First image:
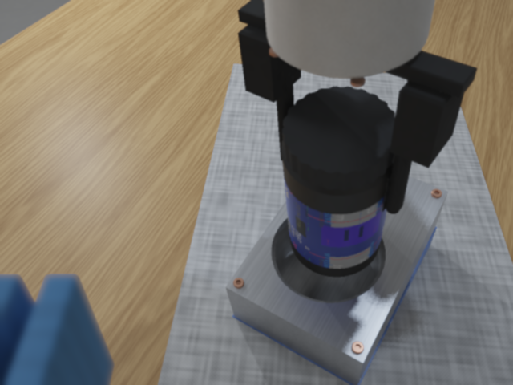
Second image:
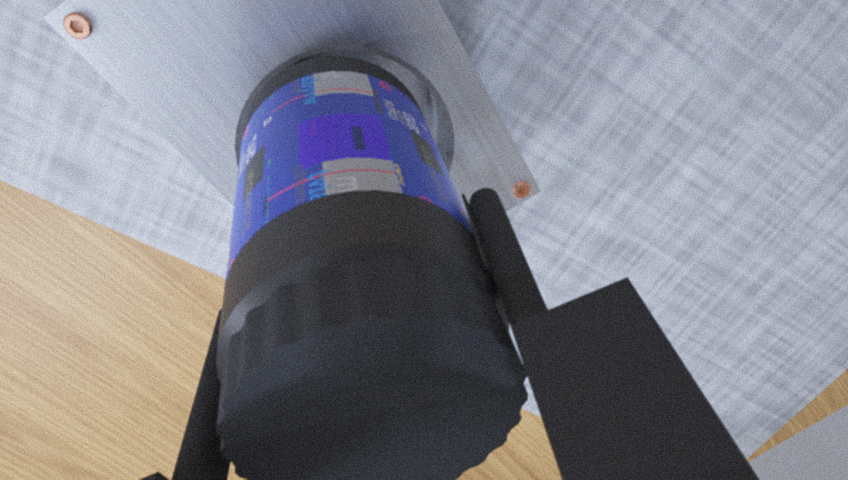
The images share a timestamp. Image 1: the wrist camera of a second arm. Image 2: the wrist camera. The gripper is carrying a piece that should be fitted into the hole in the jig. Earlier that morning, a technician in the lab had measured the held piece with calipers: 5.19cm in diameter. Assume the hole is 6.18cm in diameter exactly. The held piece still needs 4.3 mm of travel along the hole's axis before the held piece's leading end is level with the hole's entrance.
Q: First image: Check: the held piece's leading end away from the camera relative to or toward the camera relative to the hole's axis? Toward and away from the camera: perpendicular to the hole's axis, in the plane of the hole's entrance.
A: away
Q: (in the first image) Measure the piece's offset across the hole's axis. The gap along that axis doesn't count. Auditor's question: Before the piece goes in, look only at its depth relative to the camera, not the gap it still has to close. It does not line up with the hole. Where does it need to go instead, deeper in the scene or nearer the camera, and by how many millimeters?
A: Nearer the camera, 6 mm
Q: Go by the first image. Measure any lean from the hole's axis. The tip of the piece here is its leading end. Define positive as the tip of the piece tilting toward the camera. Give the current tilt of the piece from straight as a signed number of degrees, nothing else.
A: -2.1
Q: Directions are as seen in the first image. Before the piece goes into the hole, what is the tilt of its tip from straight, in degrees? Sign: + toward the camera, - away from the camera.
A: -2.1°
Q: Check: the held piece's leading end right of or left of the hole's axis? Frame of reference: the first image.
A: right
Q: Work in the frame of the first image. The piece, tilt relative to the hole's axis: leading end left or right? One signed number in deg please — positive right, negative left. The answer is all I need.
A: 0.8
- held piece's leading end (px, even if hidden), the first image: (334, 237)
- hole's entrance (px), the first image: (327, 250)
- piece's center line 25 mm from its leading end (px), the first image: (335, 214)
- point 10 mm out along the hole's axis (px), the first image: (328, 241)
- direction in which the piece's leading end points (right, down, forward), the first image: [0.10, 0.56, 0.82]
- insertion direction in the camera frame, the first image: [0.08, 0.59, 0.80]
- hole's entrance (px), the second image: (348, 154)
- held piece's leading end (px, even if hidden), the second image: (336, 141)
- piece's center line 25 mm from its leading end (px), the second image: (343, 187)
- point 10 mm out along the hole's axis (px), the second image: (350, 170)
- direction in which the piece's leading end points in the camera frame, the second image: [-0.19, -0.60, 0.77]
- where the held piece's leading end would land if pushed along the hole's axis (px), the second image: (336, 135)
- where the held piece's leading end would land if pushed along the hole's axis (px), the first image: (334, 241)
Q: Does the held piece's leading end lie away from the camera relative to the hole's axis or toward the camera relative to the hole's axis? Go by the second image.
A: toward
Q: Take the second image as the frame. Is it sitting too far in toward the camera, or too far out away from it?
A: Too far in toward the camera
